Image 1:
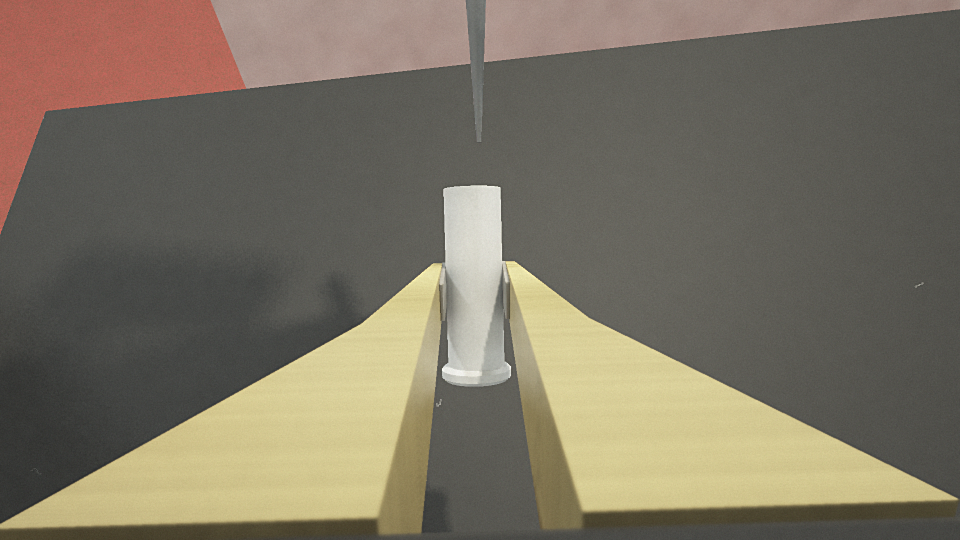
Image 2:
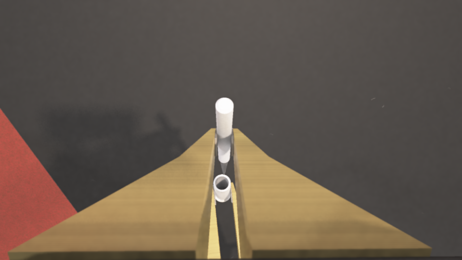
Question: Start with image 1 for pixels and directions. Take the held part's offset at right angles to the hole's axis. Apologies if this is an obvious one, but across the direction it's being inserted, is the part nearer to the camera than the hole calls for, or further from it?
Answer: further
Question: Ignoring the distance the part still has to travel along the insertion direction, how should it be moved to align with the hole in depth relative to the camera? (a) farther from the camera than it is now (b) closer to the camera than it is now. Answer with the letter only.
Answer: b
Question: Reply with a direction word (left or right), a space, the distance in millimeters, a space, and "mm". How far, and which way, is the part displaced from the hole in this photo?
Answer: right 1.9 mm
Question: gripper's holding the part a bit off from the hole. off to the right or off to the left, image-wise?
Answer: to the right
